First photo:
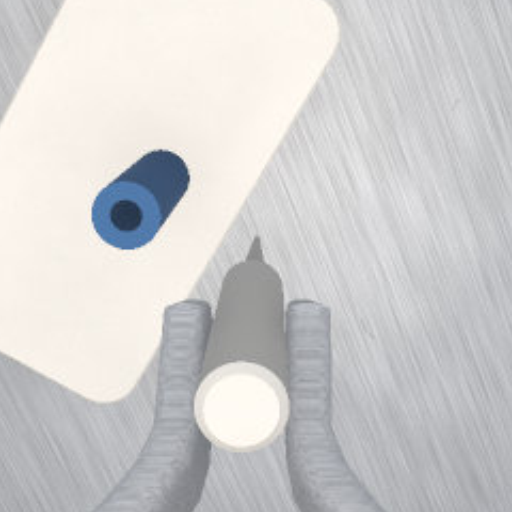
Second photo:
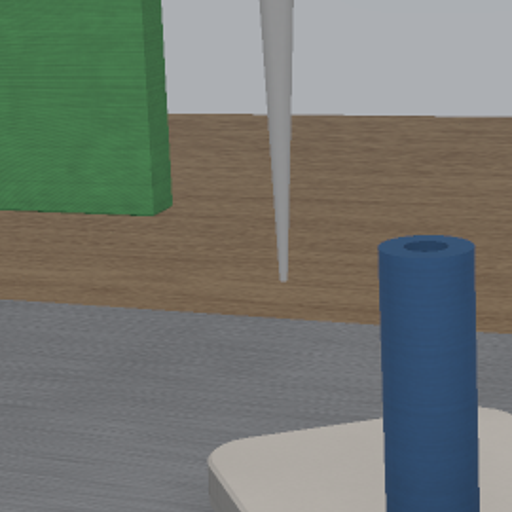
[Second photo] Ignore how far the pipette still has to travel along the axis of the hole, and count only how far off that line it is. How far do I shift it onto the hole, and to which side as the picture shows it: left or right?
20.8 mm to the right

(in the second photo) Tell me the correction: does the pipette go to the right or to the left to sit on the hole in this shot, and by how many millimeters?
To the right, 20.8 millimeters

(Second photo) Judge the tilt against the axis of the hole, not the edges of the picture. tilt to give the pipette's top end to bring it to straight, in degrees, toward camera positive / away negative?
-3°

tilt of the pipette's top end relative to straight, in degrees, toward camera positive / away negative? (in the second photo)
+3°

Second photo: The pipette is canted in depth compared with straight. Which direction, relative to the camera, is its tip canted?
Away from the camera

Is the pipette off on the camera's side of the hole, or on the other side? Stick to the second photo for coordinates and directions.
the camera's side

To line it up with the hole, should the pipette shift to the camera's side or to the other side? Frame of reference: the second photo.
the other side
